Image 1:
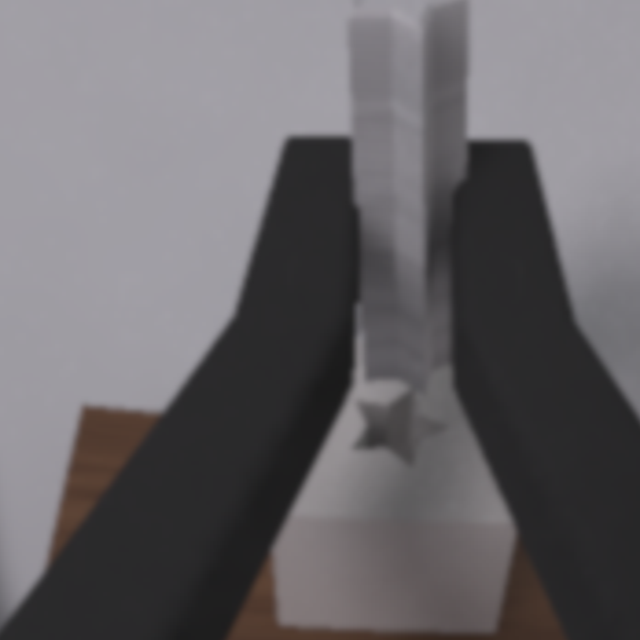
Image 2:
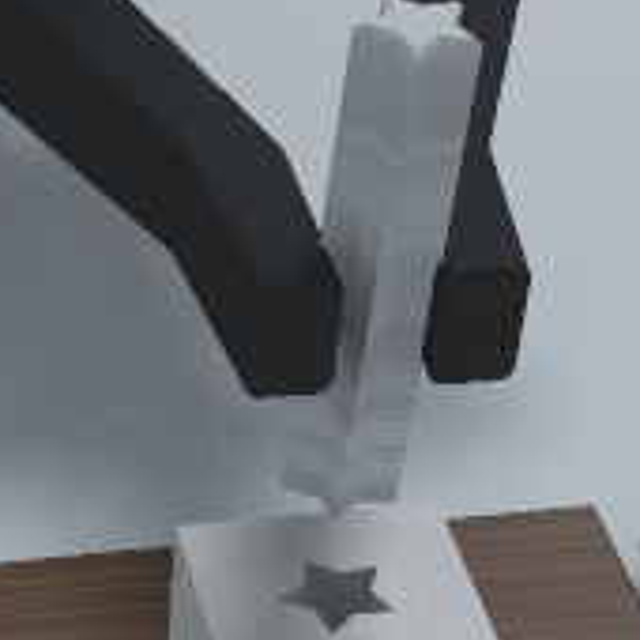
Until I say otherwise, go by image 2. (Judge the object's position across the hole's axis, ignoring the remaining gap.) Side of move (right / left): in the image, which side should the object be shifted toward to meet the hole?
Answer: Right

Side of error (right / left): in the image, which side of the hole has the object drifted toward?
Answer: Left

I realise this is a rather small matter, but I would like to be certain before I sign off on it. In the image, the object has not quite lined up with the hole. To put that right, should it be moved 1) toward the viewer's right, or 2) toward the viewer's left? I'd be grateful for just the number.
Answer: 1

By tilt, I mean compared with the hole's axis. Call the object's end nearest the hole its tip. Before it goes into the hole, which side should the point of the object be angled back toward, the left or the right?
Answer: It should be angled back toward the right.

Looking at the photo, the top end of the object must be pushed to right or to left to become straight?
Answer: left

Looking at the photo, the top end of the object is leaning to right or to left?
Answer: right
